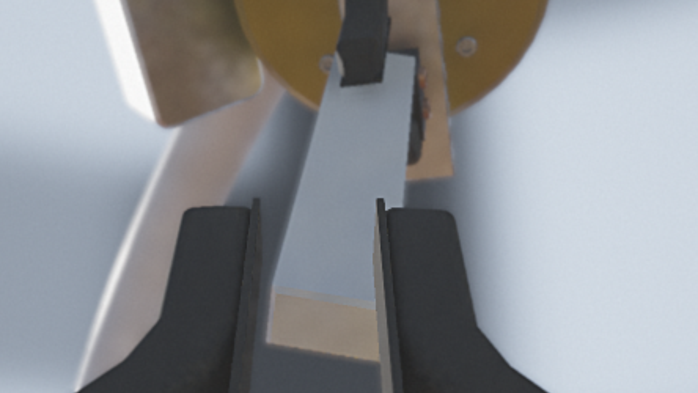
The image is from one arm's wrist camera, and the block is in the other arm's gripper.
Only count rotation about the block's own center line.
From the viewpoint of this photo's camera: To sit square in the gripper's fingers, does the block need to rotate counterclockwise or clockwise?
counterclockwise
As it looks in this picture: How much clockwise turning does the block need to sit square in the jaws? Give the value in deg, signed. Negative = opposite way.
-17
